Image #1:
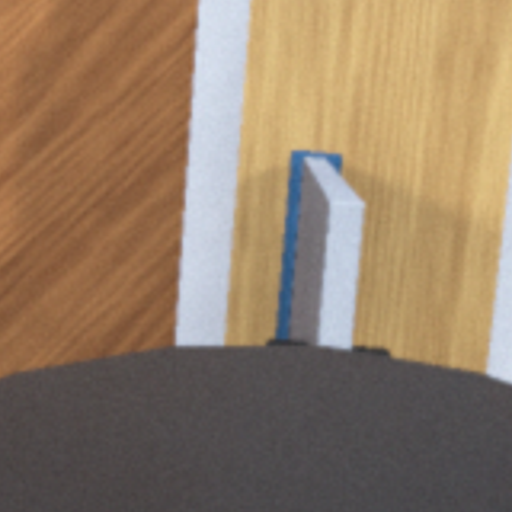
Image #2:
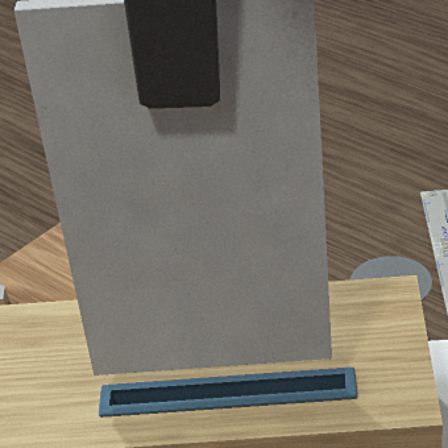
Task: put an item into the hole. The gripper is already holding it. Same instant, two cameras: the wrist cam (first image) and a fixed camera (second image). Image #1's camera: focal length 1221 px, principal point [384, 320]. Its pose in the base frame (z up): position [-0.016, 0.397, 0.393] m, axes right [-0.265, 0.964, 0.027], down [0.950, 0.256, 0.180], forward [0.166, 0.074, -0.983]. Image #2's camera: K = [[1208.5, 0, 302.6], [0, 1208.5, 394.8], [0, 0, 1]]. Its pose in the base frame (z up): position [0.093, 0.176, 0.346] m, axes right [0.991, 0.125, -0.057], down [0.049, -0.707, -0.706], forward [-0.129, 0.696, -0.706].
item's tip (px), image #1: [302, 300]
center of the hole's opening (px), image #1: [303, 304]
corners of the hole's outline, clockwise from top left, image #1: [302, 163], [328, 166], [303, 440], [279, 438]
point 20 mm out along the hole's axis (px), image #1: [299, 320]
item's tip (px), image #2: [213, 361]
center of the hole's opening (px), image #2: [227, 389]
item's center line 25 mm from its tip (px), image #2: [202, 283]
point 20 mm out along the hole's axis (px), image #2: [219, 333]
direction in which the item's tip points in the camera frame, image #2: [0.05, 0.76, 0.65]
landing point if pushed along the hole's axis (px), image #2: [217, 390]
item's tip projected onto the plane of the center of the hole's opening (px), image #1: [304, 293]
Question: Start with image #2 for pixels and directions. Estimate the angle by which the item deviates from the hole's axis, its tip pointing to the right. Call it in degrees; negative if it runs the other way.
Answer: -0.7
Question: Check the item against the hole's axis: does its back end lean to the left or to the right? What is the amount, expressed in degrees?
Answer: right, 0.7°
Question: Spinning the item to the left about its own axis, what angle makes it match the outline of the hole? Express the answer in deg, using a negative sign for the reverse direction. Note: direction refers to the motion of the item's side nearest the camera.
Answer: +0.3
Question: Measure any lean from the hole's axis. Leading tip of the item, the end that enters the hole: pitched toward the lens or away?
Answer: Toward the lens
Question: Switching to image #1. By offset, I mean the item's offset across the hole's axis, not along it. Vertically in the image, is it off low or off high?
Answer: High
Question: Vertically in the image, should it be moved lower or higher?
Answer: Lower
